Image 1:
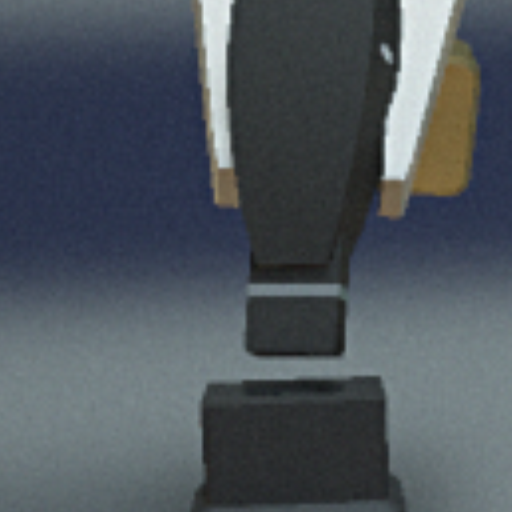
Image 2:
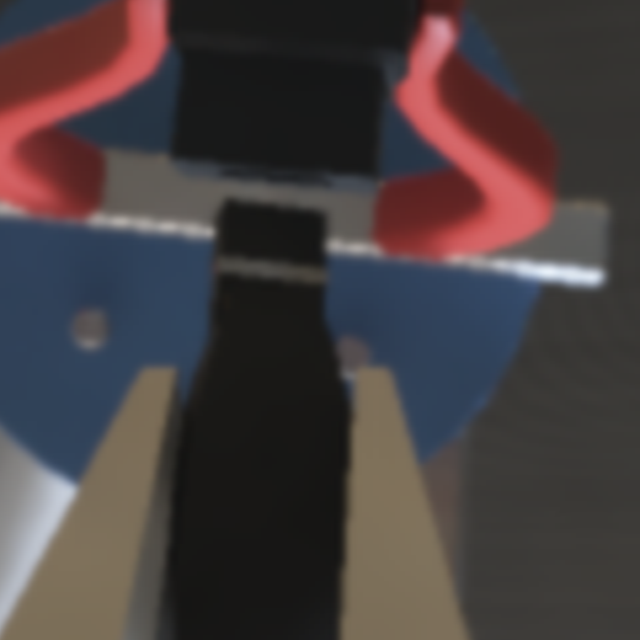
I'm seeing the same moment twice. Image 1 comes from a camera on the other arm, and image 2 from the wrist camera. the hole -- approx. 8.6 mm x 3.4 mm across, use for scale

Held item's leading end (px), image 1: [293, 355]
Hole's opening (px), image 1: [293, 390]
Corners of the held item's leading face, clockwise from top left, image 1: [246, 352], [332, 353], [341, 358], [256, 357]
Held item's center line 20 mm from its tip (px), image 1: [309, 132]
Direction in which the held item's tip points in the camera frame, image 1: [-0.05, 1.00, -0.08]
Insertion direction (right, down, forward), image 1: [0.01, 0.97, 0.25]
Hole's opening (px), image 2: [276, 178]
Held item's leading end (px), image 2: [271, 211]
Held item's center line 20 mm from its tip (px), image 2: [260, 469]
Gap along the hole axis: 2.7 mm
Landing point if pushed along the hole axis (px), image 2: [275, 175]
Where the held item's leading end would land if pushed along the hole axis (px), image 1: [294, 386]
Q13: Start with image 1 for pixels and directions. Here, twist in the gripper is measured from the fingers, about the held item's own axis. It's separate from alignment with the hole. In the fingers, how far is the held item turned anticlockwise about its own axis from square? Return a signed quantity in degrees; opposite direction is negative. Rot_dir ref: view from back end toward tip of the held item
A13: -17
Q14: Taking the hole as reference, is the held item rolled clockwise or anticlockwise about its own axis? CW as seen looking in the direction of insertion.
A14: Clockwise
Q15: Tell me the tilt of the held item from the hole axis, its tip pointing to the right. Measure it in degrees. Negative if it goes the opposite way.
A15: -6
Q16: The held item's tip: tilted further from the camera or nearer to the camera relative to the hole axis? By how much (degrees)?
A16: 19 degrees nearer
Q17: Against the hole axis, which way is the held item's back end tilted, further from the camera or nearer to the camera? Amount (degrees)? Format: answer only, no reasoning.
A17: 19 degrees further
